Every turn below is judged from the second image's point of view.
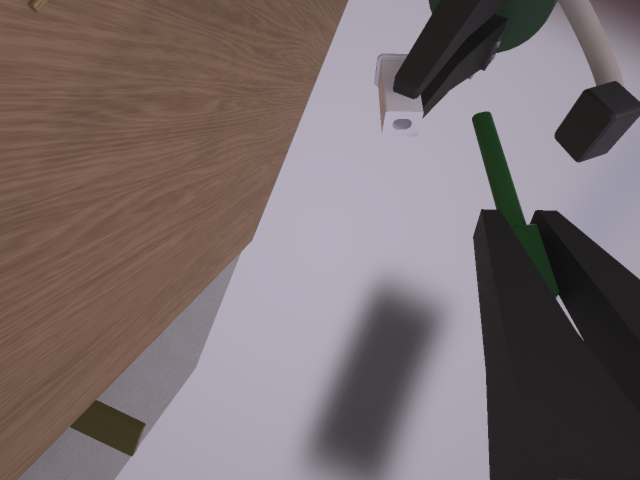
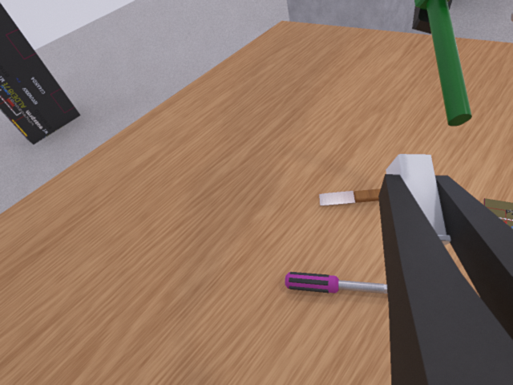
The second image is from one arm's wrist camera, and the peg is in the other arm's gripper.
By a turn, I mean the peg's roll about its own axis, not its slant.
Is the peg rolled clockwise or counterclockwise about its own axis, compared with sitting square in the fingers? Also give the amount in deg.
17° clockwise
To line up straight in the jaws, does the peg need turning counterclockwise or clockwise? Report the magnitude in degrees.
17° counterclockwise
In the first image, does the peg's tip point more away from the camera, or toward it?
Away
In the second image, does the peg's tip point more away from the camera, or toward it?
Toward
